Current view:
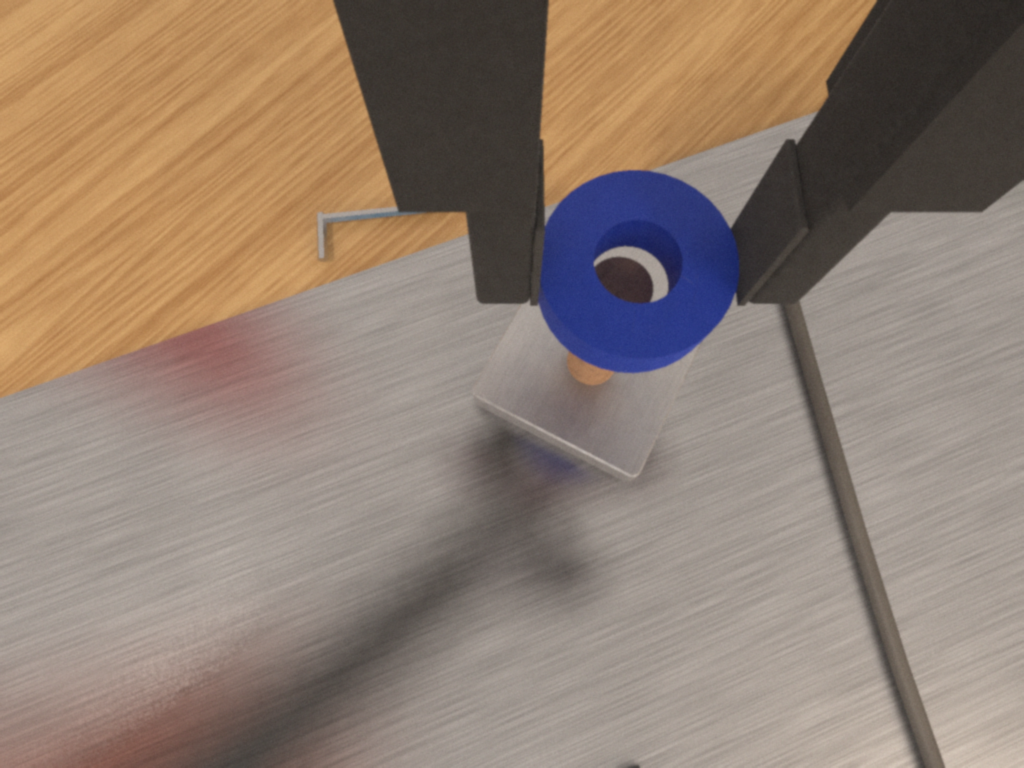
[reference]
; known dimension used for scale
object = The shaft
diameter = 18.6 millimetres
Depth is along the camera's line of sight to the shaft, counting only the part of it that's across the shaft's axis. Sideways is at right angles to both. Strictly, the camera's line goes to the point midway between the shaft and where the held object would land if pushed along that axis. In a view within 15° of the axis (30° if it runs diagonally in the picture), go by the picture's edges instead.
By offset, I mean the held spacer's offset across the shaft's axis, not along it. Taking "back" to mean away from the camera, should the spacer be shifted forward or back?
back

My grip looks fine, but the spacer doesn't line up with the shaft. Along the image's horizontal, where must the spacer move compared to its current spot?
To the left of it.

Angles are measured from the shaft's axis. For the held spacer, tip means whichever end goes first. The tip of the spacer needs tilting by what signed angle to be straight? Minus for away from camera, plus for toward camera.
+4°
